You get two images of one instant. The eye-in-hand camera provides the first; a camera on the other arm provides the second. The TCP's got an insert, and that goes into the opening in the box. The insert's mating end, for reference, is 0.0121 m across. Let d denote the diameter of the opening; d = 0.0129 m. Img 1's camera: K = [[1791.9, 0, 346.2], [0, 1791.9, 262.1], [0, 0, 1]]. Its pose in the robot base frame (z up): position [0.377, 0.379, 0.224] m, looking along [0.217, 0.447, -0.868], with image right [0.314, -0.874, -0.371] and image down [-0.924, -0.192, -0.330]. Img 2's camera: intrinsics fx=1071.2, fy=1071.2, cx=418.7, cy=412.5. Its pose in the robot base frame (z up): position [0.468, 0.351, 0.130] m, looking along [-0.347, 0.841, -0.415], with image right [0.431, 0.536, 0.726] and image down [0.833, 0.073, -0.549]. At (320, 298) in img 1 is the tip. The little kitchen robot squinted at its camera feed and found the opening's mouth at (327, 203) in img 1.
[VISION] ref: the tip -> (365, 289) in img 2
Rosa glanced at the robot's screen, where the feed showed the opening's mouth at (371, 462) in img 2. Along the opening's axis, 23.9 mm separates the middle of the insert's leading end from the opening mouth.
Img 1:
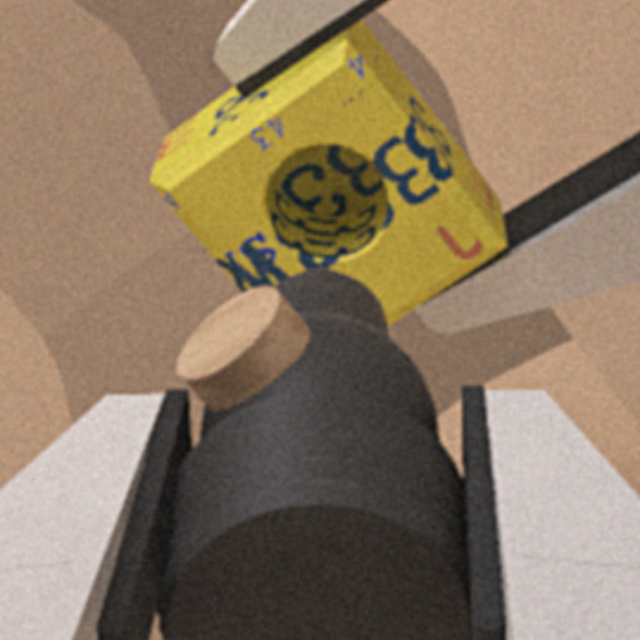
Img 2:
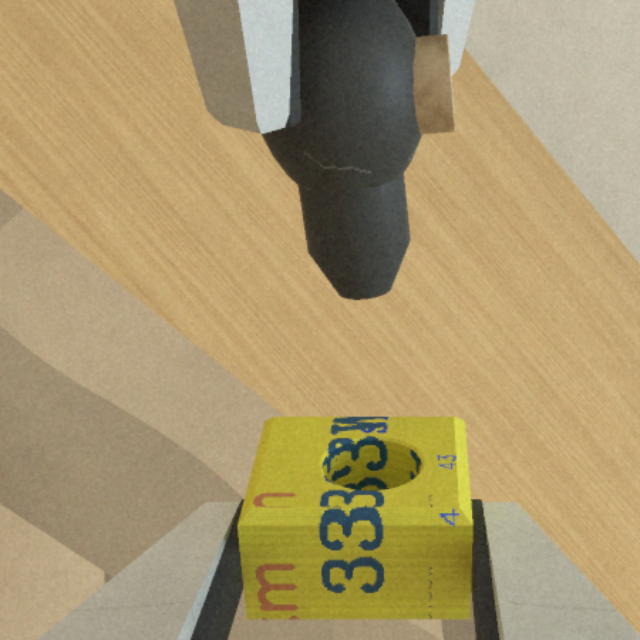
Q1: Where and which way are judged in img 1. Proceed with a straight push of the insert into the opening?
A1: Not yet. Swing the insert's back end 2° left and 5° toward the camera, pivoting on its tip. Then push it straight in.
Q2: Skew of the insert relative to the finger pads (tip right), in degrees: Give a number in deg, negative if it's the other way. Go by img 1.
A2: -2
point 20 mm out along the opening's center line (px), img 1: (320, 278)
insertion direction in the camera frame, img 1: [0.02, -0.39, 0.92]
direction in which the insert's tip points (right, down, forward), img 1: [-0.01, -0.47, 0.88]
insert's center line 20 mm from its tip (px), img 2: (343, 119)
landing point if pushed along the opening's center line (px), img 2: (369, 462)
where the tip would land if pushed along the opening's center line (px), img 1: (328, 205)
